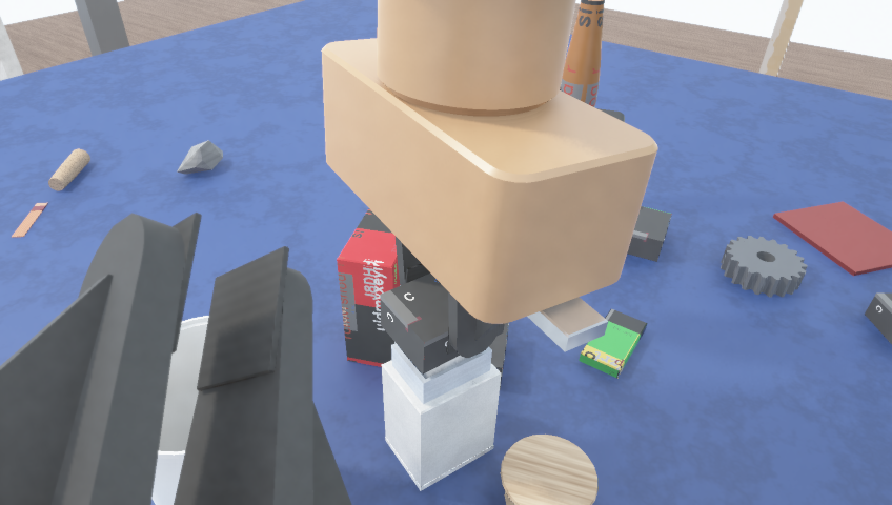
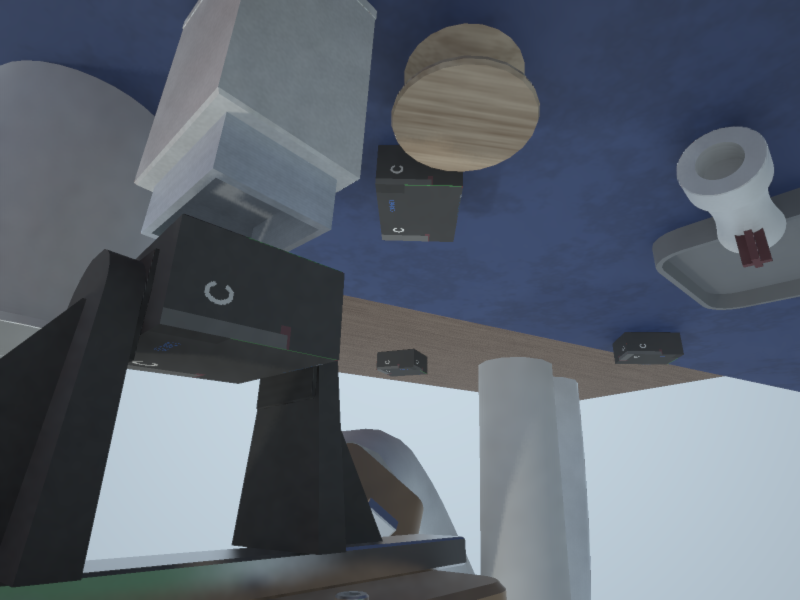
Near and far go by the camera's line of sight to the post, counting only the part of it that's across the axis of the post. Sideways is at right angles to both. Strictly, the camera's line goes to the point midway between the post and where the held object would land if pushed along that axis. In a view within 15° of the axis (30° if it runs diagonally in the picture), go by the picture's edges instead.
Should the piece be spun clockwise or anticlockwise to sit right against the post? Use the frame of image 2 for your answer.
clockwise
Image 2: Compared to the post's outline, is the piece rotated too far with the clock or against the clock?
against
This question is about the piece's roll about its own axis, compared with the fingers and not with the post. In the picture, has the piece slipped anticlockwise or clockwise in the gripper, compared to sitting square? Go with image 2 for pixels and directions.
anticlockwise
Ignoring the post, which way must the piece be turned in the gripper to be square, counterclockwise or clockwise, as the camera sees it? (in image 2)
It must be turned clockwise in the gripper.
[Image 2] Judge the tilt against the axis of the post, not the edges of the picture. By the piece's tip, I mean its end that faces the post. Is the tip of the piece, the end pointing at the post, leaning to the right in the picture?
No
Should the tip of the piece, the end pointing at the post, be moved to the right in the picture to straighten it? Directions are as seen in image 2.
Yes
